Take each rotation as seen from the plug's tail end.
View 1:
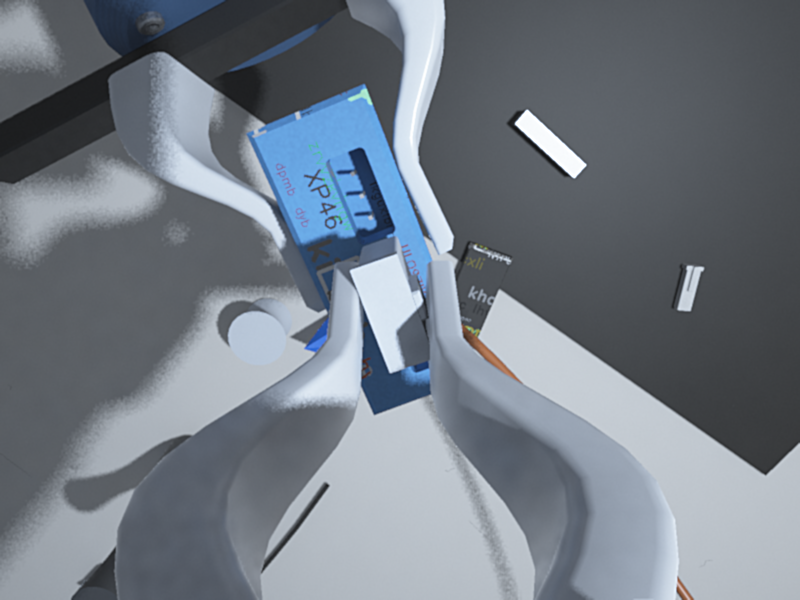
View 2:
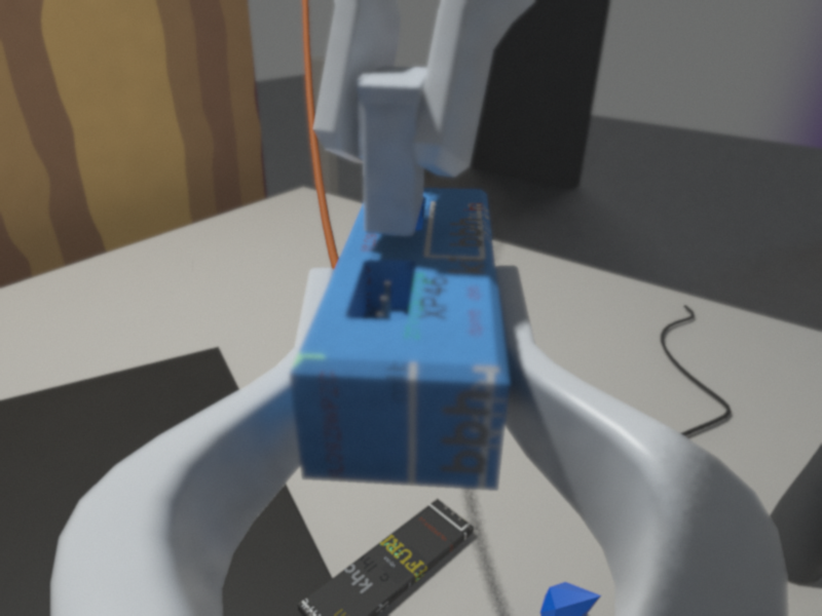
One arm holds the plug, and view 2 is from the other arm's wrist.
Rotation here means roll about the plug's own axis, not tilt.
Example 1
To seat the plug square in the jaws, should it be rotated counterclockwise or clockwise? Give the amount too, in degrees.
Clockwise, 19 deg
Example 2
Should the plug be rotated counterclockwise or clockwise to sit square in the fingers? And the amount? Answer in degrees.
Clockwise, 19 deg
